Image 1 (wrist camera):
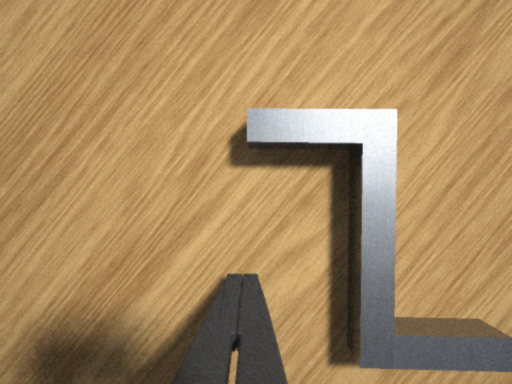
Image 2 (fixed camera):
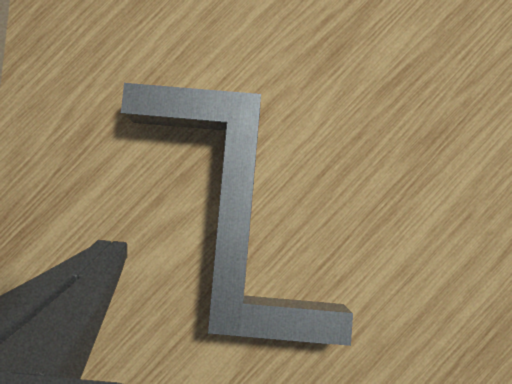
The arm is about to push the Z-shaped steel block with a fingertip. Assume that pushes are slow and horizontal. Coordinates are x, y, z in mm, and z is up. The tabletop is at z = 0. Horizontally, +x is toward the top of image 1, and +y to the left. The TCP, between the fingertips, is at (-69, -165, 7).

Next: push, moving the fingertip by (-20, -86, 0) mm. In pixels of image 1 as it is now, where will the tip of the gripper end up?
(405, 320)

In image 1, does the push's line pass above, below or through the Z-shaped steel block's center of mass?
Below it

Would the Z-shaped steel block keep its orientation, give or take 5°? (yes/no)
no
